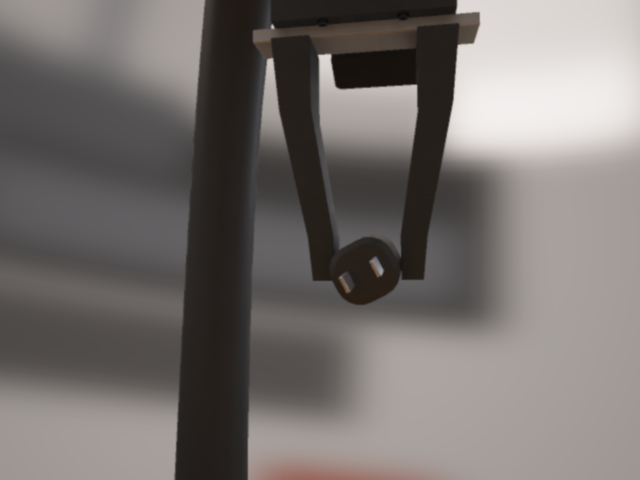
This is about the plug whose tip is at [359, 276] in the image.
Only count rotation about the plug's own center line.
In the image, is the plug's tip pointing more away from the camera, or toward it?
toward
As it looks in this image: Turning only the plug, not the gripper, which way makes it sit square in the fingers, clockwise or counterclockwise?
clockwise
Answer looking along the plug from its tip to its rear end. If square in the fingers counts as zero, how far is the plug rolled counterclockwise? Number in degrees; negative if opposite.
+27
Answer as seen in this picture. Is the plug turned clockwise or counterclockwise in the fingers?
counterclockwise
